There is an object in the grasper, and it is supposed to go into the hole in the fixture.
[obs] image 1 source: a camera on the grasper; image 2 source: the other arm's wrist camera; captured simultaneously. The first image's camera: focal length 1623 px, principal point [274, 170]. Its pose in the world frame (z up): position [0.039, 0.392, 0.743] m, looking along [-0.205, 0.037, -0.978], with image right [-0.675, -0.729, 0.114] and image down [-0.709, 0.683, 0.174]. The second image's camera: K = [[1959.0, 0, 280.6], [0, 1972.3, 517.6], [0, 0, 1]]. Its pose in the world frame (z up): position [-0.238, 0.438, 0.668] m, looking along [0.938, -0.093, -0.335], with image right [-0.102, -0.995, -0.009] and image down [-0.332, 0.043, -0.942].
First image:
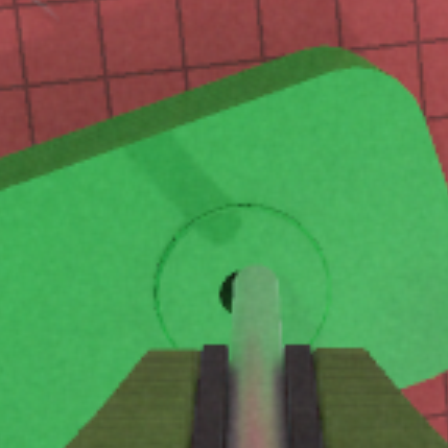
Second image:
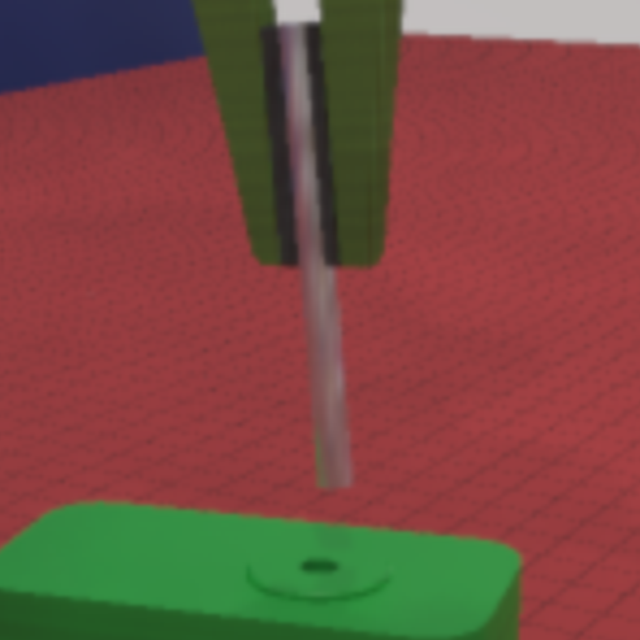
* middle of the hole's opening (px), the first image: [243, 293]
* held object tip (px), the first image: [256, 286]
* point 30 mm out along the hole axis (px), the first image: [276, 379]
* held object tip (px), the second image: [335, 484]
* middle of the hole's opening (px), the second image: [319, 566]
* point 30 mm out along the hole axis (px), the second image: [318, 338]
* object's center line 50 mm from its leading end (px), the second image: [302, 85]
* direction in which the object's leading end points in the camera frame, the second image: [0.09, 0.96, 0.27]
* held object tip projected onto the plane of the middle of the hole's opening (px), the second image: [335, 559]
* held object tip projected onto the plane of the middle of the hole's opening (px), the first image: [246, 262]
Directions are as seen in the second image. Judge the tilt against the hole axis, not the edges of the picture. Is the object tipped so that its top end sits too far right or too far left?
left
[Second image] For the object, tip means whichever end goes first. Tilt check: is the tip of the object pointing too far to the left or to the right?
right
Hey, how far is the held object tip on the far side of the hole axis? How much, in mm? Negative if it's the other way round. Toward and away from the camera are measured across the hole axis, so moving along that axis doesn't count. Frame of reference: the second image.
3
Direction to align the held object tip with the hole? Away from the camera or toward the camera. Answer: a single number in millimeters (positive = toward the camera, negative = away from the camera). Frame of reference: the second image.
3
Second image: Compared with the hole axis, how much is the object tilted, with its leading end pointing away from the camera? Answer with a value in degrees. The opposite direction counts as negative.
-3.5
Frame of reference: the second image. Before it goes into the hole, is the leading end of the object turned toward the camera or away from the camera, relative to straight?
toward
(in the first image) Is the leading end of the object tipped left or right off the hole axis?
right
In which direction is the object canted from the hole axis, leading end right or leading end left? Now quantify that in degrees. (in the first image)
right, 5.8 degrees
